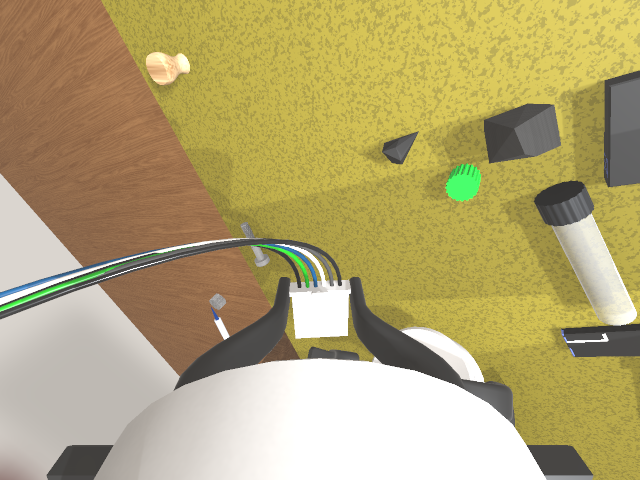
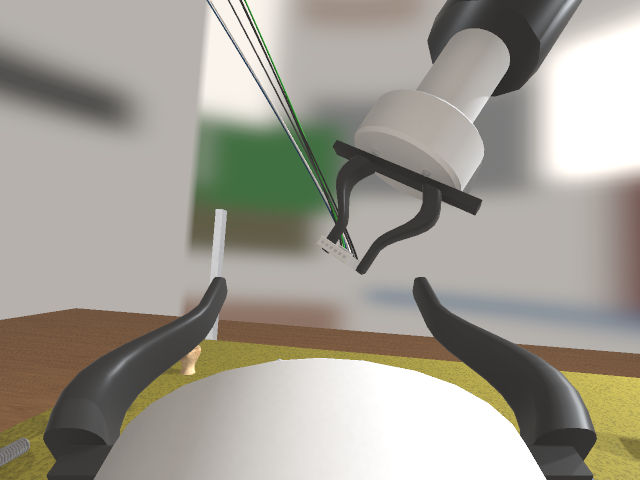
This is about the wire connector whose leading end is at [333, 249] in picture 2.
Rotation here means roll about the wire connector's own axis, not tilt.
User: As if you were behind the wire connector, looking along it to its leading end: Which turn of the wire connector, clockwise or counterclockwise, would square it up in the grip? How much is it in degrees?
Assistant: 2.4° clockwise

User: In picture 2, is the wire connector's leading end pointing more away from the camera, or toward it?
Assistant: toward

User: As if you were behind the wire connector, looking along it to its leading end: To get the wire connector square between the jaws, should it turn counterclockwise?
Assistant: no
